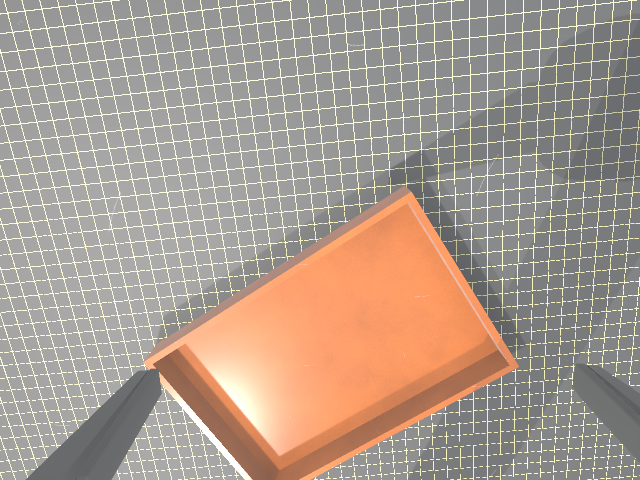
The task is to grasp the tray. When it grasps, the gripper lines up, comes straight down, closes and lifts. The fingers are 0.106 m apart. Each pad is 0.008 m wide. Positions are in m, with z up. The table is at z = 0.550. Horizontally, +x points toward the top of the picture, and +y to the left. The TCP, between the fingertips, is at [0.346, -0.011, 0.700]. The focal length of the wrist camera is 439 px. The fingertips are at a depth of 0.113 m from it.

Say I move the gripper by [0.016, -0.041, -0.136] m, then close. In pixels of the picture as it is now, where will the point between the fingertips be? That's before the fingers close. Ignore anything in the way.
[417, 208]

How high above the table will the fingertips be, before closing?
0.014 m

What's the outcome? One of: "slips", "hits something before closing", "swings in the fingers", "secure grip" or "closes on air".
slips
